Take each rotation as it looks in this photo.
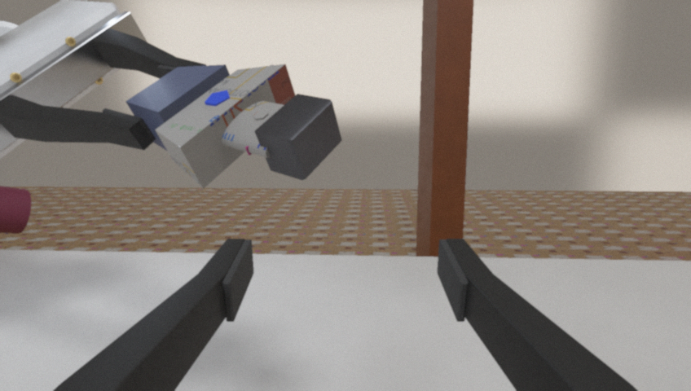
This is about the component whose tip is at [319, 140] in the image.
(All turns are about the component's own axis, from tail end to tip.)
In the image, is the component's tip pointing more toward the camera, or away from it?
toward
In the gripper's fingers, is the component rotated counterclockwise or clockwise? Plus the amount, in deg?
4° clockwise
